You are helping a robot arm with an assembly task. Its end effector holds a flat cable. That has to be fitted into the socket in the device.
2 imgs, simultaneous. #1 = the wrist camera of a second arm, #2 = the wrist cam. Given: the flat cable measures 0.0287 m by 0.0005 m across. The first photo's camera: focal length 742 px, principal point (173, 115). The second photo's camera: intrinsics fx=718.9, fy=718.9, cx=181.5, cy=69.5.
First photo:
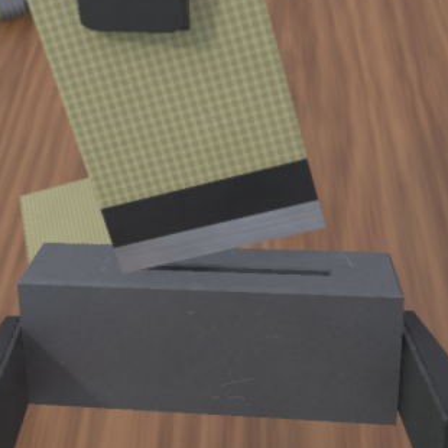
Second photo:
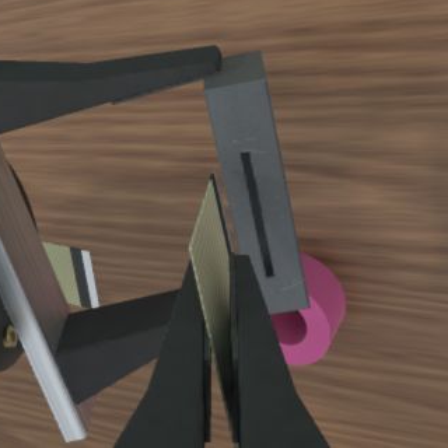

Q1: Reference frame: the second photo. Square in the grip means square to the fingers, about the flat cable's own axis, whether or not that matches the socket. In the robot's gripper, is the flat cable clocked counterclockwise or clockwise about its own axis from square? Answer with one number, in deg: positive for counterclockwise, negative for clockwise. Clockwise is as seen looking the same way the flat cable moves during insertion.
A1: 12

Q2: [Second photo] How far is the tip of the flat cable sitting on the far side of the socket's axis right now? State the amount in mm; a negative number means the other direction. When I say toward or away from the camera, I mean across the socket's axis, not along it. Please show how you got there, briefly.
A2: The second photo: tip at (229, 237), socket at (258, 217)
The first photo: tip at (221, 250), socket at (225, 268)
Let g be the gap along the axis, d the offset away from the second photo's camera, and s the offset to the right in the second photo
s ≈ -6.3 mm
In the second photo it looks 3.5 mm out along the axis: 0.49 g + 0.87 d + 0.04 s = 3.5
In the first photo it looks 2.5 mm out along the axis: 0.88 g - 0.09 d + 0.46 s = 2.5
Solving: g = 6.2 mm, d = 0.8 mm
Final answer: 0.8

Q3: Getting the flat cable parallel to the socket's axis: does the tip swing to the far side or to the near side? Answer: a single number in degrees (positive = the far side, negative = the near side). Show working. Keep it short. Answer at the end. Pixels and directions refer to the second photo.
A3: If it were straight, the flat cable would be seen about 31° from end-on
It's seen about 16° from end-on
Its back end leans 31 - 16 = 15° to the near side, so its tip points to the far side
Final answer: -15

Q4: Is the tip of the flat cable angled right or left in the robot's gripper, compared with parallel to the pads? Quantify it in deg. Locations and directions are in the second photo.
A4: Right, 3°

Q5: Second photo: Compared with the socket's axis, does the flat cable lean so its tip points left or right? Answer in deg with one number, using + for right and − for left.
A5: 2
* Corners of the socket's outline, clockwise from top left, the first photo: (126, 262), (328, 269), (329, 274), (124, 268)
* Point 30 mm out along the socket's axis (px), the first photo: (222, 69)
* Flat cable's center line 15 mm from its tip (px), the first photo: (190, 149)
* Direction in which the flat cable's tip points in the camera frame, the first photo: [0.29, 0.93, 0.24]
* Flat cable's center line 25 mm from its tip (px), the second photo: (223, 279)
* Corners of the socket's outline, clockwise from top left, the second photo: (240, 154), (248, 153), (274, 277), (266, 278)
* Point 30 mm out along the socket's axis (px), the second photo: (267, 304)
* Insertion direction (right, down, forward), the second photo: [0.05, -0.30, 0.95]
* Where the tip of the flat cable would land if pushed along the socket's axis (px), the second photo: (228, 222)
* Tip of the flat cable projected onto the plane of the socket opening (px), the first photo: (222, 290)
